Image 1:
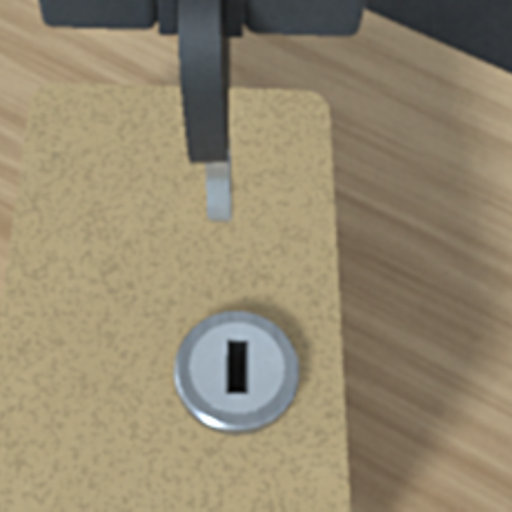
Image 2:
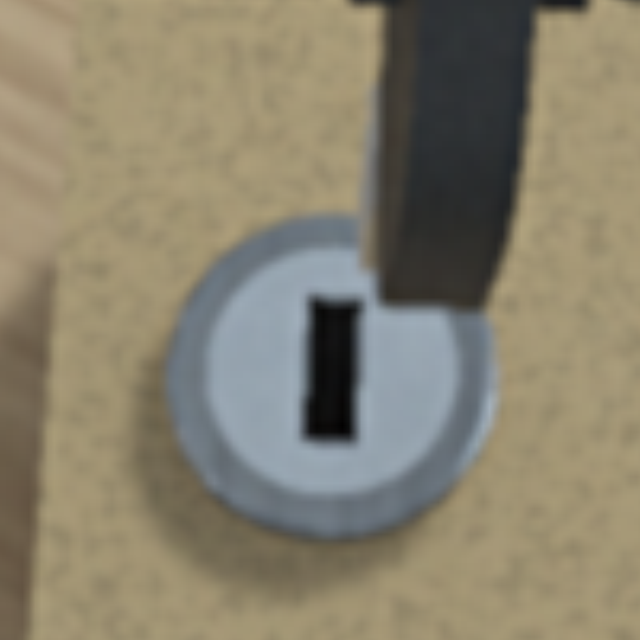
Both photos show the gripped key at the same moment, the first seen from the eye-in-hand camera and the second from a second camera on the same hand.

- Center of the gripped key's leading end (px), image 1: (221, 213)
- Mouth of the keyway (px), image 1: (237, 366)
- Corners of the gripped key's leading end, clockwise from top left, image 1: (210, 205), (232, 205), (232, 222), (210, 222)
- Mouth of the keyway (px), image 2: (332, 369)
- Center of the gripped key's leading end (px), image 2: (389, 206)
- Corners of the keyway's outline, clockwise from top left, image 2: (307, 295), (363, 297), (357, 444), (300, 443)
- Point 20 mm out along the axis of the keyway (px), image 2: (322, 278)
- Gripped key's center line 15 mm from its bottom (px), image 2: (412, 106)
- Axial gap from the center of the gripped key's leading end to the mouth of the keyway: 40 mm
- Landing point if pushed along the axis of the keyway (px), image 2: (396, 401)
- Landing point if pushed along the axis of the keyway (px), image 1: (212, 355)
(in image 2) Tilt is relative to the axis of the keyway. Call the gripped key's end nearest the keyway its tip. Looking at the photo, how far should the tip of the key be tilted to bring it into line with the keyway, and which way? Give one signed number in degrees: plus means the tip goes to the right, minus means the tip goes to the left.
4°
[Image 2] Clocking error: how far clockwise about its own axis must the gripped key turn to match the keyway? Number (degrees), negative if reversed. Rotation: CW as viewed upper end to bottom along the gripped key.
0
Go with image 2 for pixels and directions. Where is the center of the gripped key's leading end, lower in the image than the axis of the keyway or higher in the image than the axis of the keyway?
Lower
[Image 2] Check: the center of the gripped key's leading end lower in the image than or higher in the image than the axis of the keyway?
Lower
